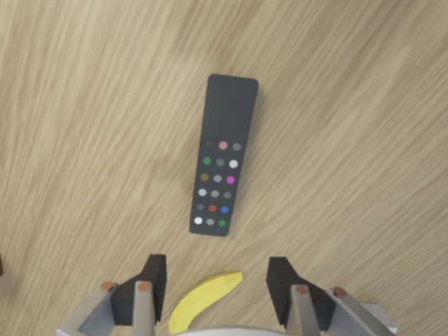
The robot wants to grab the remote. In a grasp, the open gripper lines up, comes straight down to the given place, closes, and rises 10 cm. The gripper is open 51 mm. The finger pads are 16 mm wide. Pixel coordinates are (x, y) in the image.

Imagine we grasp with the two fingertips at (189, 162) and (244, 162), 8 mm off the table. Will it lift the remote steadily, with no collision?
Yes.
